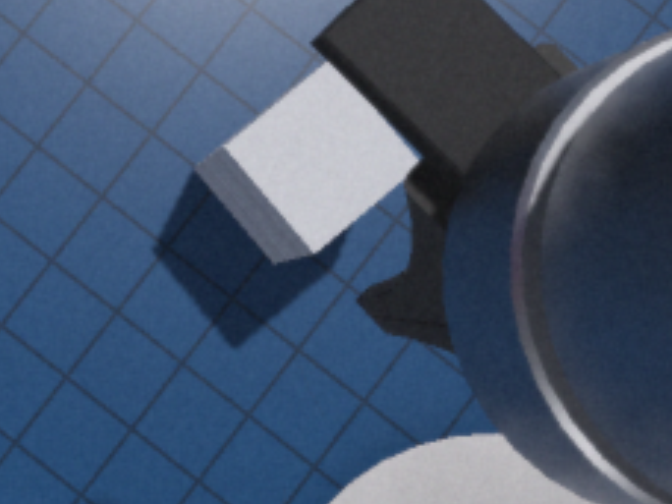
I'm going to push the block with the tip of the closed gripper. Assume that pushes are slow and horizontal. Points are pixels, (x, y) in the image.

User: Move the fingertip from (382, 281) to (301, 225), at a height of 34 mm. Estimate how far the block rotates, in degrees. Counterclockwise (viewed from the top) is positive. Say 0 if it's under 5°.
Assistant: -19
